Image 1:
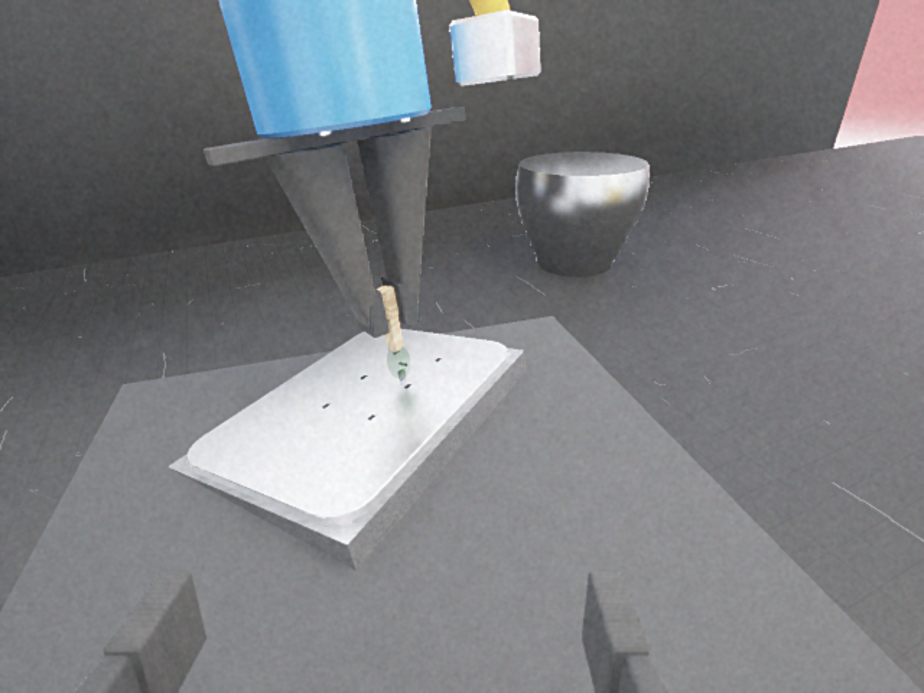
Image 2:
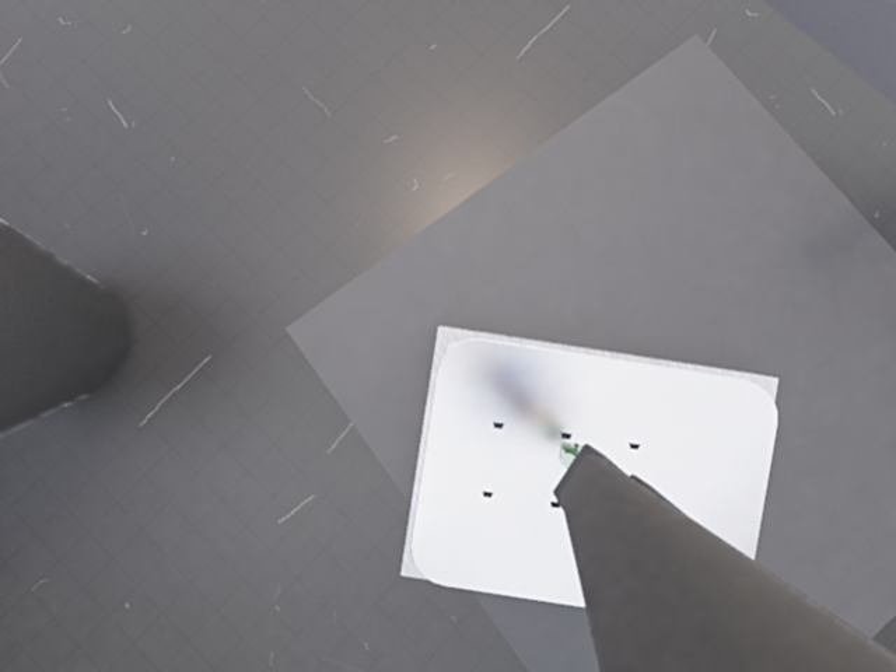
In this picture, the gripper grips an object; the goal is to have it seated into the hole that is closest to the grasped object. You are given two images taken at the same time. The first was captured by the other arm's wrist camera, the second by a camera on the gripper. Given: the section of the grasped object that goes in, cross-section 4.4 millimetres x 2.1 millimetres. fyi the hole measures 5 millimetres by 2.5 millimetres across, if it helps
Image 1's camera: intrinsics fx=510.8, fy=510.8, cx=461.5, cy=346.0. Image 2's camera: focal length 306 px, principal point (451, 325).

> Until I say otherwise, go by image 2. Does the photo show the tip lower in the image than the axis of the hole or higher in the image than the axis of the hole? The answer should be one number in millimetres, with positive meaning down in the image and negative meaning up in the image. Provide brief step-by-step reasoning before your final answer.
Tip at (562, 443), hole at (566, 436)
Gap along the axis ≈ 0.2 mm
Pushed straight in, it lands at (562, 443)
Its miss has a component of 7.7 px down in the image
Scale that way ≈ 2.34 px/mm
Offset = 7.7 / 2.34 = 3.3 mm
Answer: +3.3

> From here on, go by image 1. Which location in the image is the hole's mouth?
(407, 386)

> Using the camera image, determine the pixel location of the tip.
(403, 383)

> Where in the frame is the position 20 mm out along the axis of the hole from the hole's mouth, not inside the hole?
(400, 351)

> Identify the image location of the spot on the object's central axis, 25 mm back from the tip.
(394, 341)

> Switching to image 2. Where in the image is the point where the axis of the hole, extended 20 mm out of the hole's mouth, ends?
(586, 456)

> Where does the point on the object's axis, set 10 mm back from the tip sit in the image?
(572, 453)

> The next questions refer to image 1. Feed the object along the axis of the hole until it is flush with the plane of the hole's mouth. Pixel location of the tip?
(403, 383)
